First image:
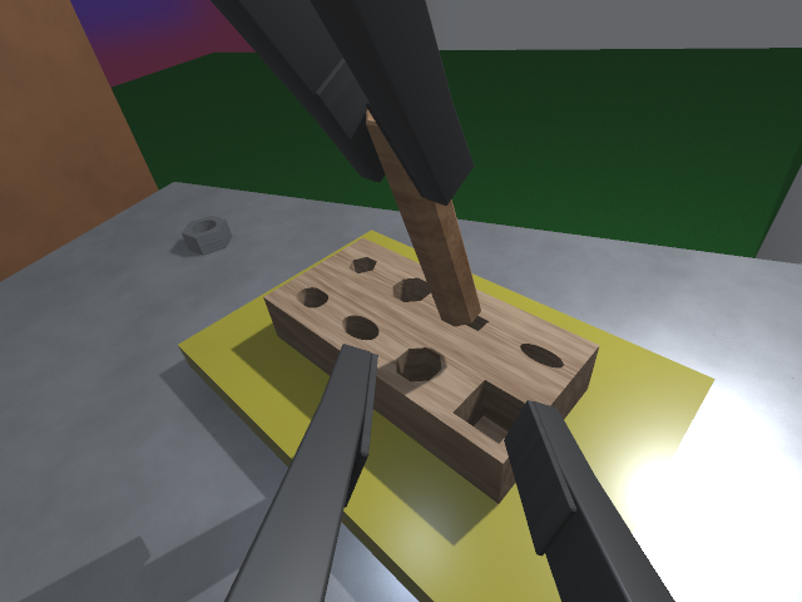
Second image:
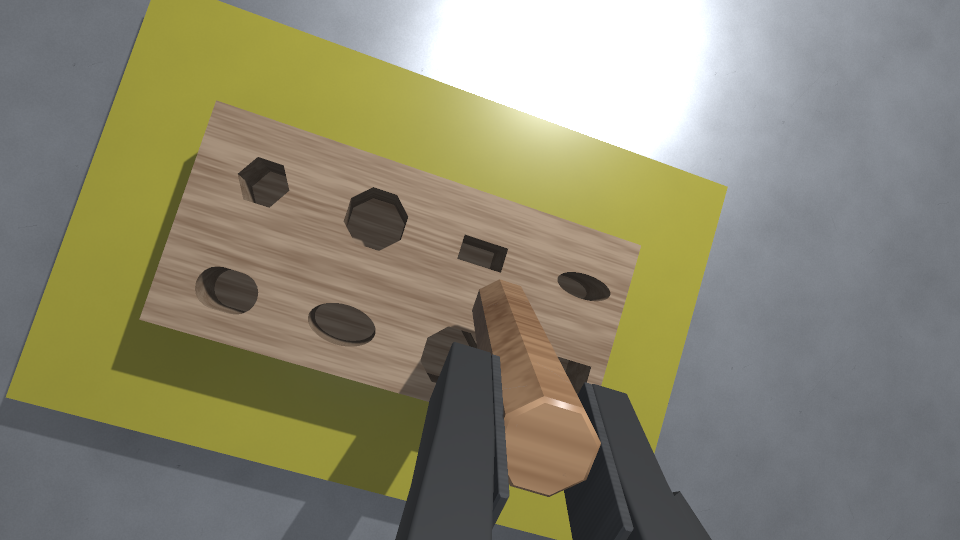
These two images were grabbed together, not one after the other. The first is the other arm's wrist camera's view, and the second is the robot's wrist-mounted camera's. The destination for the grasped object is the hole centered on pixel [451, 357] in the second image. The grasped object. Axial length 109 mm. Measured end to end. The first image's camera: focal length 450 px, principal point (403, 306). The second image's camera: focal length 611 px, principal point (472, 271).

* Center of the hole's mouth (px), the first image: (418, 364)
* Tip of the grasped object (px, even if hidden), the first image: (460, 310)
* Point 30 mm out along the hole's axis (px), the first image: (414, 321)
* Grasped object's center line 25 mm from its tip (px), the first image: (449, 277)
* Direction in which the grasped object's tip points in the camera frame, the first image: [0.29, 0.62, 0.73]
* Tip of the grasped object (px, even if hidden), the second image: (501, 307)
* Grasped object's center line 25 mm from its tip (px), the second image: (507, 326)
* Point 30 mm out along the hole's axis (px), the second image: (461, 366)
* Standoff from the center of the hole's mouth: 2.45 cm
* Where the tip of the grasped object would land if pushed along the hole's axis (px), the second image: (488, 305)
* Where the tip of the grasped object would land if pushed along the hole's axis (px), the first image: (460, 345)
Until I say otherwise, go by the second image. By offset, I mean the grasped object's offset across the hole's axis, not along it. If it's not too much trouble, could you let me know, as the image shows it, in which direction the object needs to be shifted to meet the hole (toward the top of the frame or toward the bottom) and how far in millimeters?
Toward the bottom of the frame, 20.7 mm
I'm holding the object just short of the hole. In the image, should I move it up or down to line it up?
down
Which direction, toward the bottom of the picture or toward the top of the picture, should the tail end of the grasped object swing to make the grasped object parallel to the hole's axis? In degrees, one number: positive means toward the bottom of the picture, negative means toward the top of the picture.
-13
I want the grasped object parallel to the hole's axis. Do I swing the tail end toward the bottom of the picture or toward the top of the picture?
Up
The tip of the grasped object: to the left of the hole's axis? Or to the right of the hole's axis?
Right
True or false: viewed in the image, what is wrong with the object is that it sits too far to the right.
True
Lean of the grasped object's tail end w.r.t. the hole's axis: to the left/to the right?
Left
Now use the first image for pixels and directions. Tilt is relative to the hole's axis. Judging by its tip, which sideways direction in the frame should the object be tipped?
Left
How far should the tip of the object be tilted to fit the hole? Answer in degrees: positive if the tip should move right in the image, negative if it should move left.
-12°
